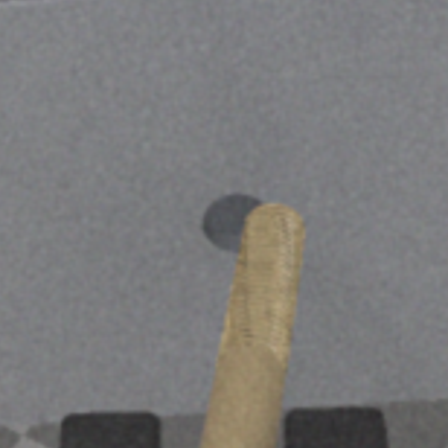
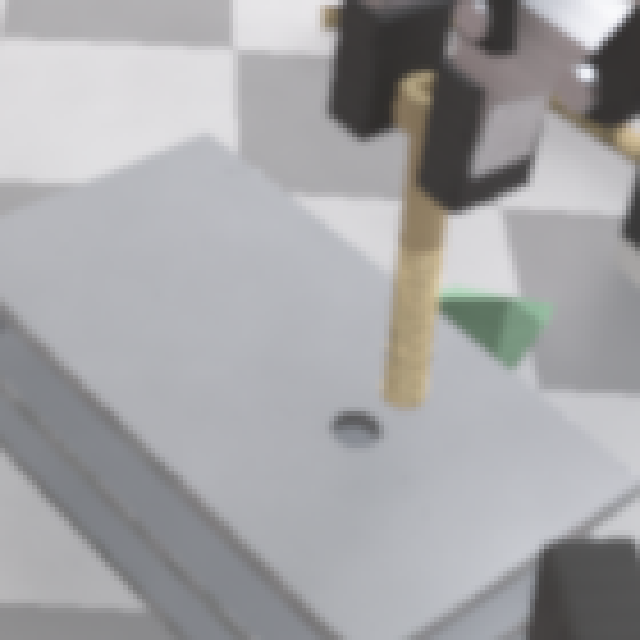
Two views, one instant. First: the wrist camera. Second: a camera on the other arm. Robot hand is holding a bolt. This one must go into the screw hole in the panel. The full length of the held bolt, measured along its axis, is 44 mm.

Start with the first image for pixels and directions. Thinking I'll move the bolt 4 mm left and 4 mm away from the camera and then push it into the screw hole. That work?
No. Swing the bolt's tail end 7 degrees right and 3 degrees away from the camera, pivoting on its tip. Then make that move, and slide it straight in.
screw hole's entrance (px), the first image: (237, 223)
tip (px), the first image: (275, 228)
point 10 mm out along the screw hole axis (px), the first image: (239, 281)
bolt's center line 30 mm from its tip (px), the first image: (242, 423)
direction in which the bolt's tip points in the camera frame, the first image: [0.15, -0.51, 0.85]
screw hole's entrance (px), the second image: (356, 429)
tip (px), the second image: (403, 396)
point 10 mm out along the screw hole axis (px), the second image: (366, 374)
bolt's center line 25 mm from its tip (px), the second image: (422, 231)
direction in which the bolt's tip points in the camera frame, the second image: [0.01, 0.82, 0.57]
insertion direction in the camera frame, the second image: [-0.02, 0.74, 0.68]
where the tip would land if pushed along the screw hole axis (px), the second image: (395, 434)
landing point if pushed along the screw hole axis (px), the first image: (272, 189)

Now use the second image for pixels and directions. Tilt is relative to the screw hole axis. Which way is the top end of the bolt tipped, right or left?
It's tipped left.
